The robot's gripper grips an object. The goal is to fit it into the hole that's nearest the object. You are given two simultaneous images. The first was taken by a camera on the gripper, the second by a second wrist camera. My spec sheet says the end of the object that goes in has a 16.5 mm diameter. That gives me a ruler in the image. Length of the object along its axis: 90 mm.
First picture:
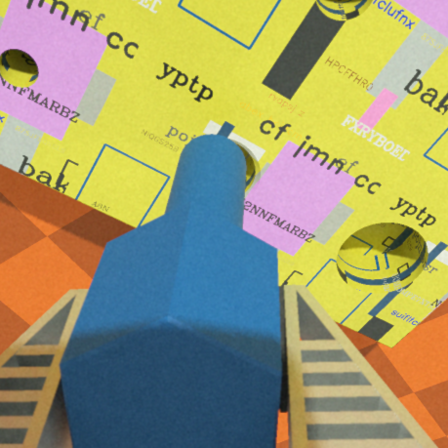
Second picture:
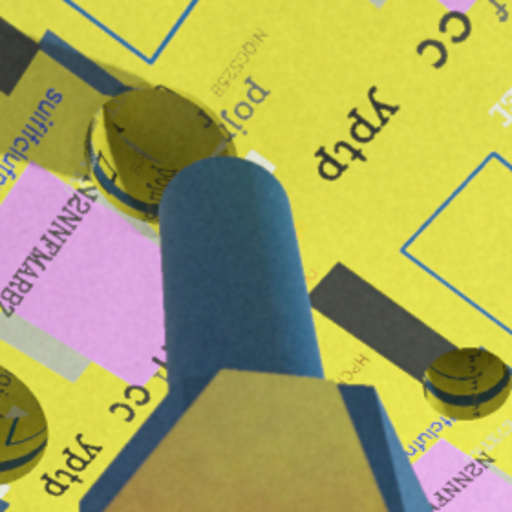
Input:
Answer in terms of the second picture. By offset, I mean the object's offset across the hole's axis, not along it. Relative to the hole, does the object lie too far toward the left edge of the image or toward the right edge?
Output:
It lies too far toward the right edge.

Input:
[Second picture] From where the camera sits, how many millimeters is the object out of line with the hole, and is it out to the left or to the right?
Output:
10 mm, to the right

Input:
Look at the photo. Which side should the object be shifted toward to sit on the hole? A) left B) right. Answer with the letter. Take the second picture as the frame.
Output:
A

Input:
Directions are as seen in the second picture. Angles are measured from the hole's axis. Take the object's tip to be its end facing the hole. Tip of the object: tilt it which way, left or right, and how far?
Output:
9° to the right

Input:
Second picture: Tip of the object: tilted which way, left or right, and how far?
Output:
9° to the left

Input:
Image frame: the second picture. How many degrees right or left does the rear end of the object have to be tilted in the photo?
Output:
9° left.
